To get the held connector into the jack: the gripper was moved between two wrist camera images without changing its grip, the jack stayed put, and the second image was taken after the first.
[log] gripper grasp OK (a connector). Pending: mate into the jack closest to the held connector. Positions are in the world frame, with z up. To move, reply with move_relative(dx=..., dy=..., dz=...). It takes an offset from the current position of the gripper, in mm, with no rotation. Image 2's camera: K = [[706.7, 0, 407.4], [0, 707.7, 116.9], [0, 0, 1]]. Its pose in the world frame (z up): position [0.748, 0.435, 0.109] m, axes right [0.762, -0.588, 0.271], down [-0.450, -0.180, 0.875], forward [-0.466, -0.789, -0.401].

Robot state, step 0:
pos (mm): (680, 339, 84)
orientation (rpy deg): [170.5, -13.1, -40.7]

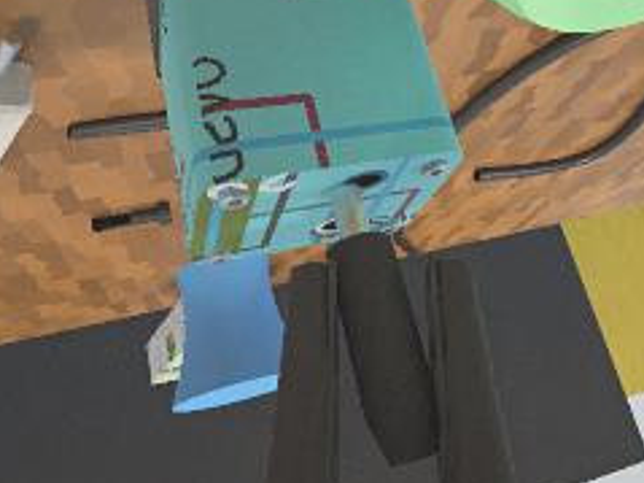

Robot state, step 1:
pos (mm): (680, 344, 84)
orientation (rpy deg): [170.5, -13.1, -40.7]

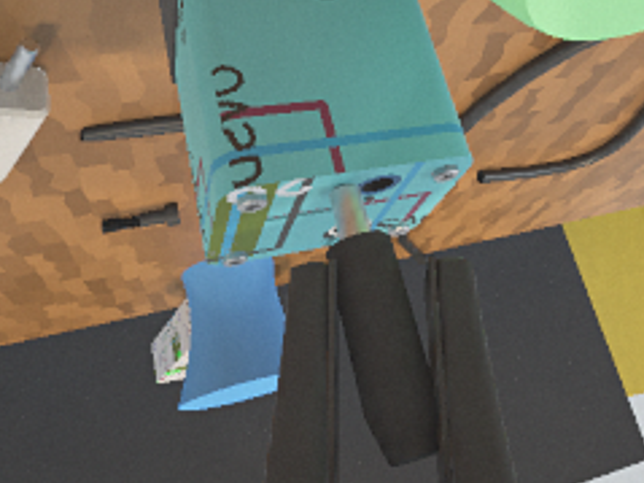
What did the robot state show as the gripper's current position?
(680, 344, 84)
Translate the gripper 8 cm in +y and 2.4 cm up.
move_relative(dx=0, dy=80, dz=24)
